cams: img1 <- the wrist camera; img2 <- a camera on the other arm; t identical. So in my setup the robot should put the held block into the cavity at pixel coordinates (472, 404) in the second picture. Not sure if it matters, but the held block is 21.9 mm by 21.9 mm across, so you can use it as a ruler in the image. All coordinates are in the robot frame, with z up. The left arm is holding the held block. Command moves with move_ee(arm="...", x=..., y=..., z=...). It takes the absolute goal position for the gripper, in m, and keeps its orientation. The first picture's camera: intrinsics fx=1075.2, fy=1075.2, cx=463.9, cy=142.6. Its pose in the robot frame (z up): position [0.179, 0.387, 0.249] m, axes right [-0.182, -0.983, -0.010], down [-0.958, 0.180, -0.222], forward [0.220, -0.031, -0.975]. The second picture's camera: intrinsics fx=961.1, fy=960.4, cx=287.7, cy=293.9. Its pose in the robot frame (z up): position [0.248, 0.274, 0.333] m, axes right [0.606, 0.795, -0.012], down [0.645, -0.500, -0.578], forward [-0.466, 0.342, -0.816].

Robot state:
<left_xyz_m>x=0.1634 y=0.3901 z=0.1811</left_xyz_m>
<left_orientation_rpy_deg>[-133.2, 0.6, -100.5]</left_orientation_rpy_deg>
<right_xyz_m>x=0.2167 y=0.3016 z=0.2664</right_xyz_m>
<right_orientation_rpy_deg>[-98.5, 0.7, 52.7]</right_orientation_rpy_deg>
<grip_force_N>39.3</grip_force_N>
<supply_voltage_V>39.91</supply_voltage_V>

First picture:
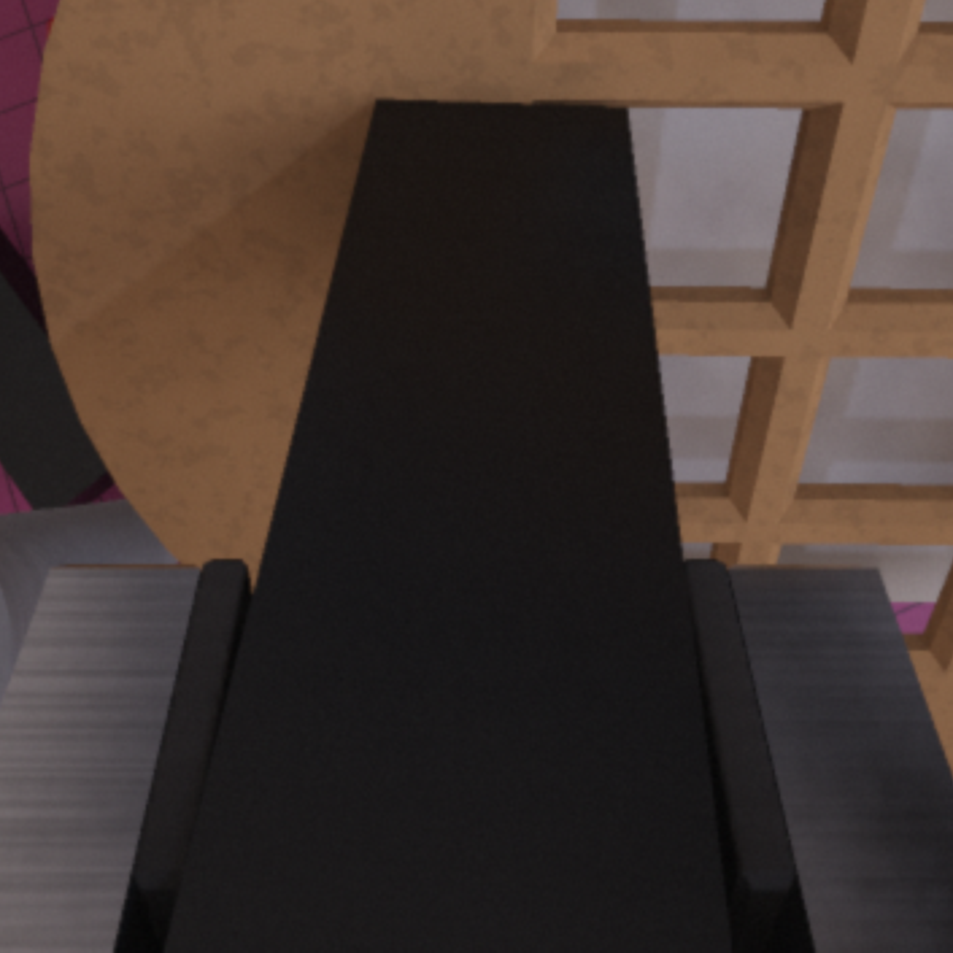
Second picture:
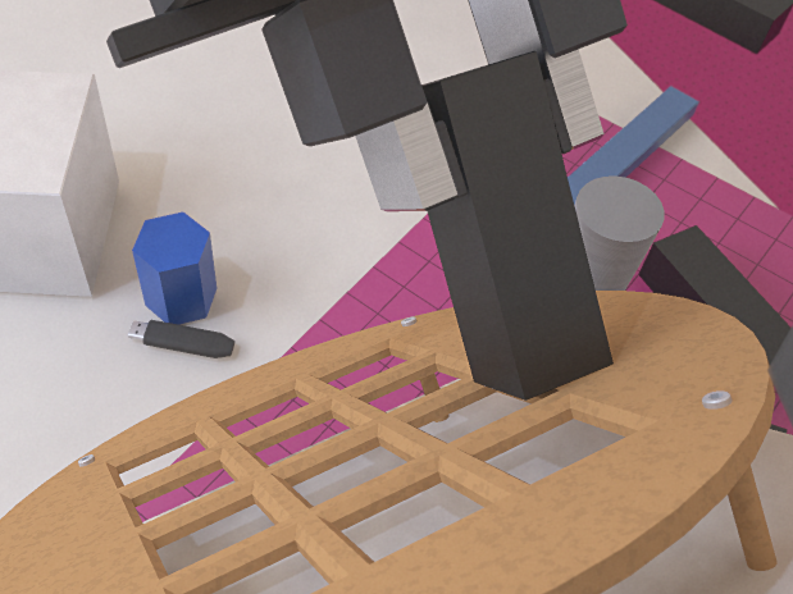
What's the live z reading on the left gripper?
0.1811
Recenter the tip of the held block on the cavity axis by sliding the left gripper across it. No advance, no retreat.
move_ee(arm="left", x=0.1583, y=0.3745, z=0.1790)
